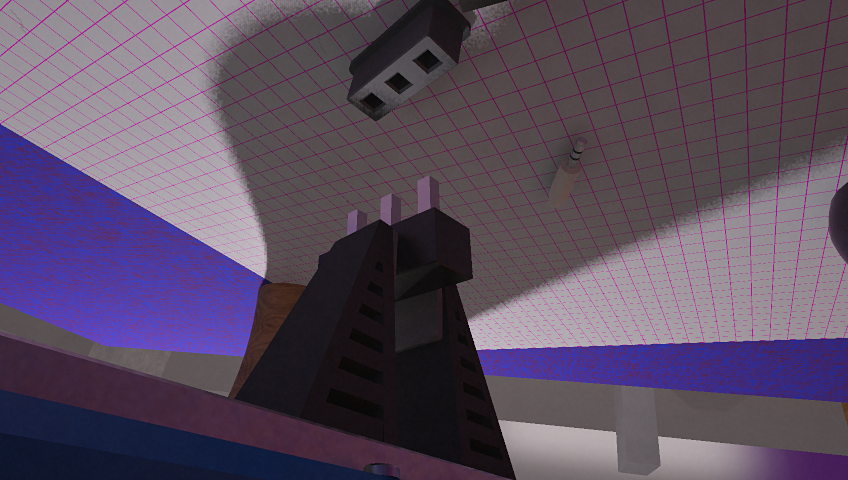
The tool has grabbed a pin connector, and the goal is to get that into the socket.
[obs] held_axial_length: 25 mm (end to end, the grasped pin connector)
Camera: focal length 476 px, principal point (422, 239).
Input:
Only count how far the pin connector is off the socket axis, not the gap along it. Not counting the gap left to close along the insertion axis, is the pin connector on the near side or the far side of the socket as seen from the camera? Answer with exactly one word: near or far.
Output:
far
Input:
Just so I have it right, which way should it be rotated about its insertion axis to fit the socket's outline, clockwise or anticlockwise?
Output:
Anticlockwise
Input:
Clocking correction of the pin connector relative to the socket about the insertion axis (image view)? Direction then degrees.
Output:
CCW 6.9 deg
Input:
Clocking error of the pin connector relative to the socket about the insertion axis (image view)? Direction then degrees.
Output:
CW 6.9 deg
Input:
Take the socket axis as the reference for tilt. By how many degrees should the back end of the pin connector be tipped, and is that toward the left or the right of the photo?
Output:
9.6°, toward the left.
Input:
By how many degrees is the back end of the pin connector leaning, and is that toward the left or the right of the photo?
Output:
9.6°, toward the right.
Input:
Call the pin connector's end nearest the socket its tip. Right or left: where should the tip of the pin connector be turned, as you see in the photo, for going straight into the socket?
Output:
right
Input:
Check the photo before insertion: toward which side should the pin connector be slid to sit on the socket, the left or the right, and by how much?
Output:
The left, 4.7 mm
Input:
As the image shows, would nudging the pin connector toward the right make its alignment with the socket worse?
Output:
Yes
